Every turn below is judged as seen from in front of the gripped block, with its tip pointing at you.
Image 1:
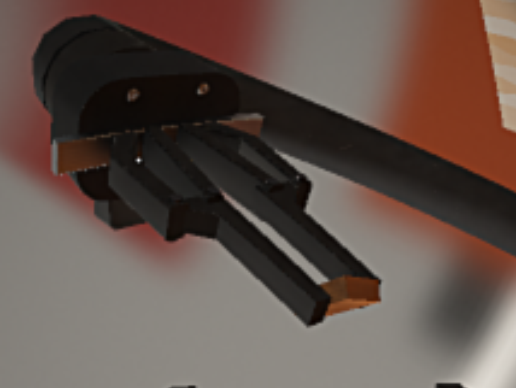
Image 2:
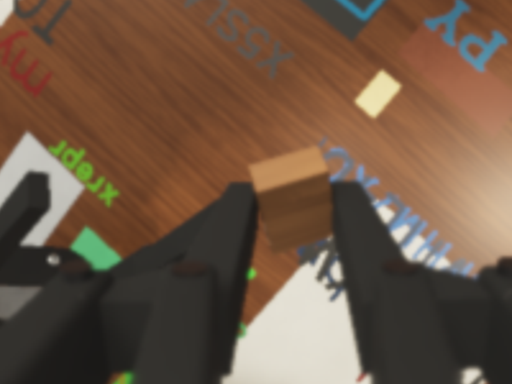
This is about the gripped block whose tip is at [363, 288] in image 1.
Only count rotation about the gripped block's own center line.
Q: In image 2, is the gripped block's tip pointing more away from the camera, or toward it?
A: away
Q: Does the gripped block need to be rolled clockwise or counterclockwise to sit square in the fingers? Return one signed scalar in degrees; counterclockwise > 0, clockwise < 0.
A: 16
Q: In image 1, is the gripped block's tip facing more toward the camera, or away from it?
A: toward
